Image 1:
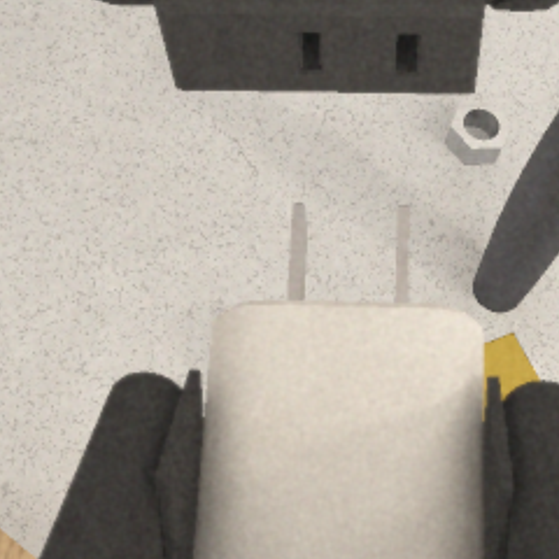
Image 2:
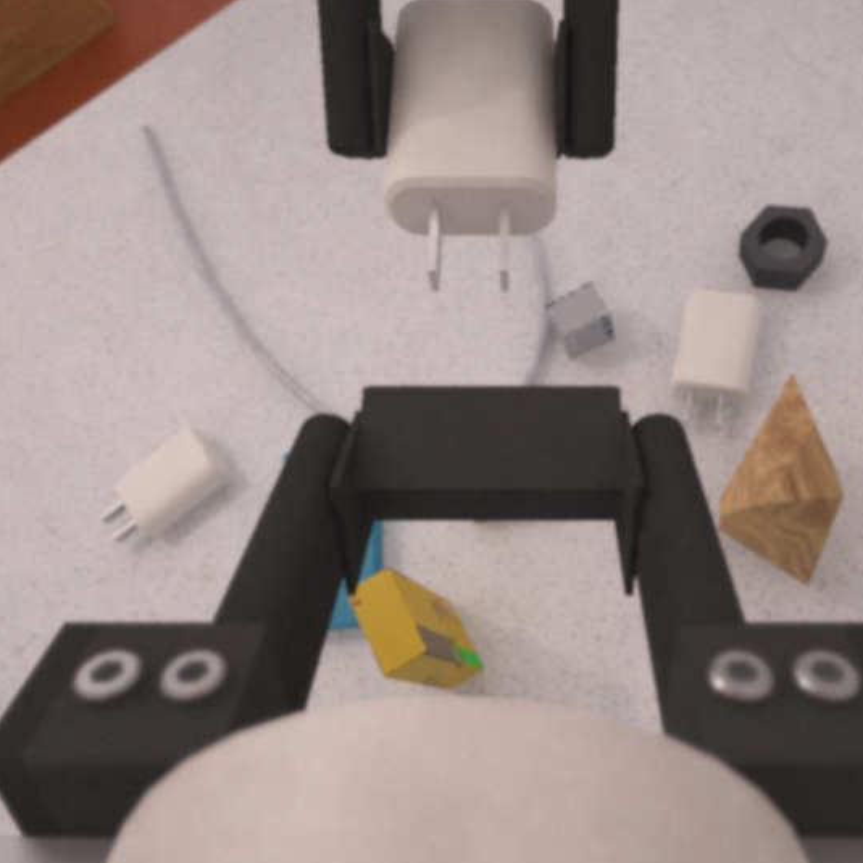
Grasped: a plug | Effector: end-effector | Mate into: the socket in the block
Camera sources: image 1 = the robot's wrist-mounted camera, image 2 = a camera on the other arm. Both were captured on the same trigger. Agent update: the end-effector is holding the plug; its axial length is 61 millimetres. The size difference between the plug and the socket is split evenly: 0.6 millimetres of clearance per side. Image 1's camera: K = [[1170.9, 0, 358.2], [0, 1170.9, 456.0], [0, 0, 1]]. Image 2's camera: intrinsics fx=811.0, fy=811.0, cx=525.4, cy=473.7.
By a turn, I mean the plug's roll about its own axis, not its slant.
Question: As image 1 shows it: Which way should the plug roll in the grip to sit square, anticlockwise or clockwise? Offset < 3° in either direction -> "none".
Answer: none
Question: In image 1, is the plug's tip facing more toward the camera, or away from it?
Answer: Away
